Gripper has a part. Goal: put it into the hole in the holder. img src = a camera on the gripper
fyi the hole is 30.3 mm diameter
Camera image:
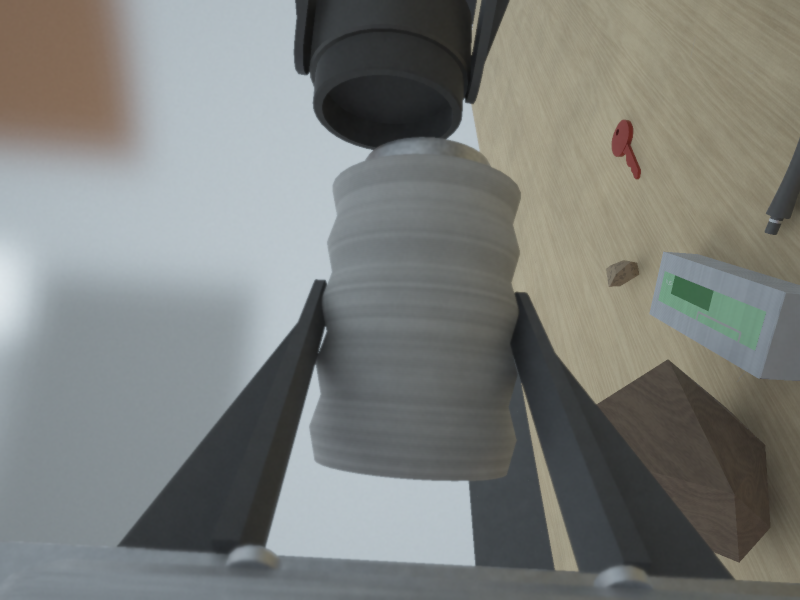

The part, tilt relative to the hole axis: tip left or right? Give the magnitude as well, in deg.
0°
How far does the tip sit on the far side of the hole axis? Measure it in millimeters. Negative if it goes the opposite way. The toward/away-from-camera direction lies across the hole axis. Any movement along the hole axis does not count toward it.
0.4
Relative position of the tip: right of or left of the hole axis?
right
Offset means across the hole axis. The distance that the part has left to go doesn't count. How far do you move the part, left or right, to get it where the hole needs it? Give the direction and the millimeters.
9.8 mm left
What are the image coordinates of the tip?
(427, 169)
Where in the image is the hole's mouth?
(387, 116)
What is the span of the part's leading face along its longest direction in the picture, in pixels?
124
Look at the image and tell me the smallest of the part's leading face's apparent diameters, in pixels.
57
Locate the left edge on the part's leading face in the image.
(365, 165)
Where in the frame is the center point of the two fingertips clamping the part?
(418, 300)
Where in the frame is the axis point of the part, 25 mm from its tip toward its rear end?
(421, 275)
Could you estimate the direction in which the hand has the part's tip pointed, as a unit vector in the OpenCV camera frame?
[0.06, -0.98, 0.19]
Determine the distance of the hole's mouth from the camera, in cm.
12.2 cm
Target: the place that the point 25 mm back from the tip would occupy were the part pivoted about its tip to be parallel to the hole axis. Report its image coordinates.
(421, 275)
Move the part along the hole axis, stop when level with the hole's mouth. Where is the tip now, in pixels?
(429, 120)
